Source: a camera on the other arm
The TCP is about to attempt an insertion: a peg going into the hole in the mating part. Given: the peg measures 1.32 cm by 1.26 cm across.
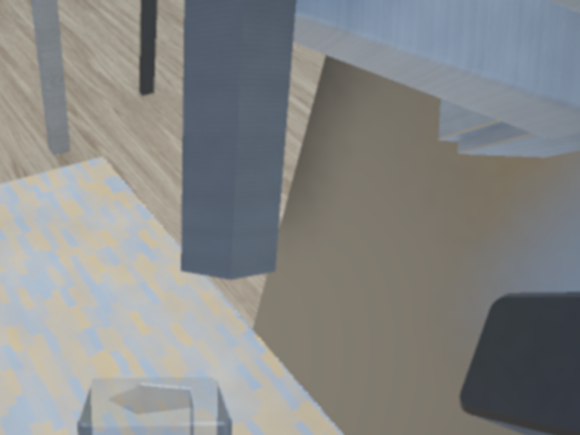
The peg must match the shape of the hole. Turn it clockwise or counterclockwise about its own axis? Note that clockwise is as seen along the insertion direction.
Clockwise
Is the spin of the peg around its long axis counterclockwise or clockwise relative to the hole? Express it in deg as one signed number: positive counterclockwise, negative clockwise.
15
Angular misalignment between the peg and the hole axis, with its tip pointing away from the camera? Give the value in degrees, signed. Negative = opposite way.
7
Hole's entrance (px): (154, 397)
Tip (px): (226, 268)
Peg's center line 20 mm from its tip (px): (233, 116)
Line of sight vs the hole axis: 70°
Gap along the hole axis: 19.8 mm
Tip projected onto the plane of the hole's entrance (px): (223, 397)
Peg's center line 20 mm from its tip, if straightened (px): (230, 118)
